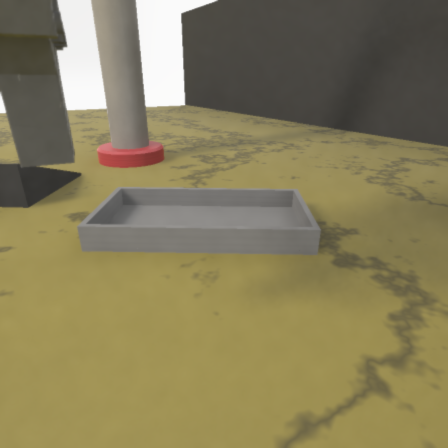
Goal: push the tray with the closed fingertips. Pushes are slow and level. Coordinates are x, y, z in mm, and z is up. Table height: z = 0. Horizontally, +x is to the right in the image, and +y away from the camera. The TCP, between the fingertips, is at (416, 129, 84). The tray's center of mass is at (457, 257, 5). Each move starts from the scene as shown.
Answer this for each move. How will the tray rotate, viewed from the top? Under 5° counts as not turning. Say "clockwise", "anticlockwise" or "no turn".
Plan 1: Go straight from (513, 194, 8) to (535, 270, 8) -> anticlockwise
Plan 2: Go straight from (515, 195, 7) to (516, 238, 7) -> anticlockwise
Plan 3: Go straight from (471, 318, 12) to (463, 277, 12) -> no turn
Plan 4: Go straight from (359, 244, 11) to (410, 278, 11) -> clockwise
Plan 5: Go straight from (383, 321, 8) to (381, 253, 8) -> anticlockwise
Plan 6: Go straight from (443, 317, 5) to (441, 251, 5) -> anticlockwise
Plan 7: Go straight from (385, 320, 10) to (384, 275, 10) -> anticlockwise
